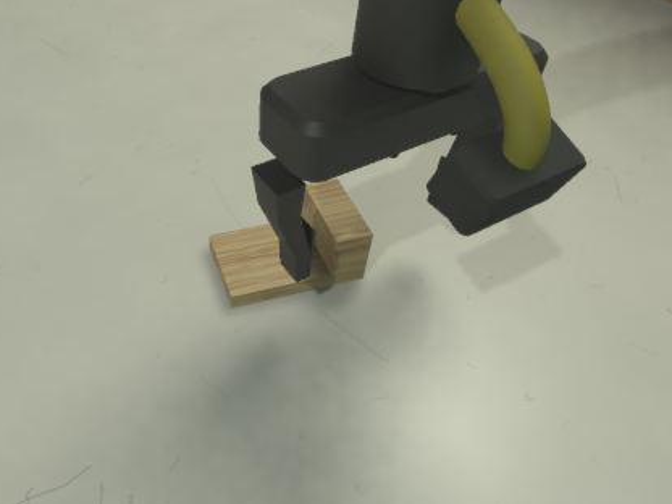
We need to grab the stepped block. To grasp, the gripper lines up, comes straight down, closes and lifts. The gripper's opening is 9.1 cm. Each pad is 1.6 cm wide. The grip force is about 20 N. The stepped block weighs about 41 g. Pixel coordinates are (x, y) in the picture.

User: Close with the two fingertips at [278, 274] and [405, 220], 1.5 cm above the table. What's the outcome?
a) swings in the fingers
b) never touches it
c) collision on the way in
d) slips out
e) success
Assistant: e
